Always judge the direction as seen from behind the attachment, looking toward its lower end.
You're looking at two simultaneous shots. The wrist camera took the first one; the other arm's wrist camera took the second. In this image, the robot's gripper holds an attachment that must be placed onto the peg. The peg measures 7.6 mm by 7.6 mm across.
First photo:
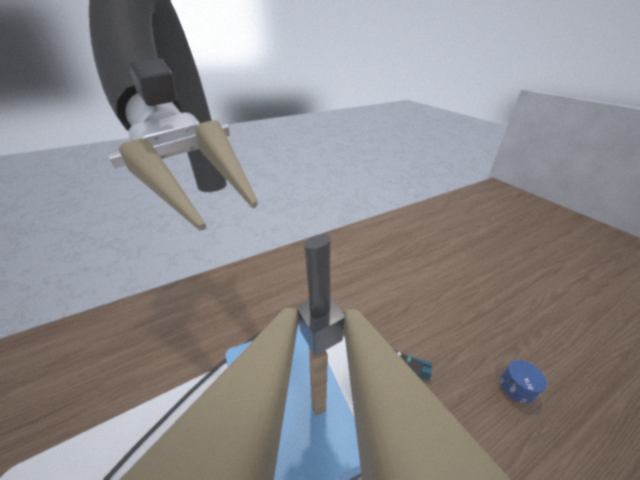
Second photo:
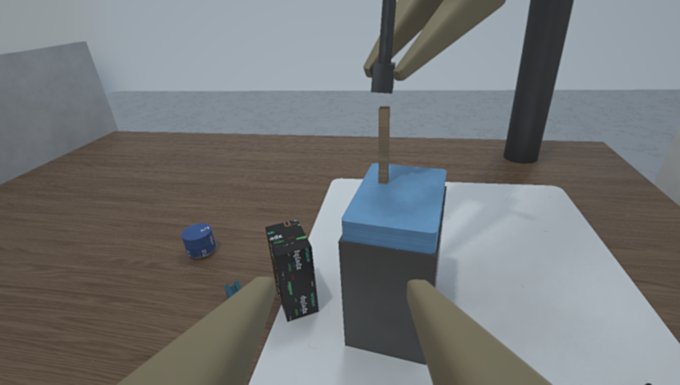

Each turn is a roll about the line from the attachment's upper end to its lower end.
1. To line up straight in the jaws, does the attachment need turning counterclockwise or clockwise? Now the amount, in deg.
Clockwise, 31°
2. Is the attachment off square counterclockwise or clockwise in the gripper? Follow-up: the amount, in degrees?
Counterclockwise, 31°
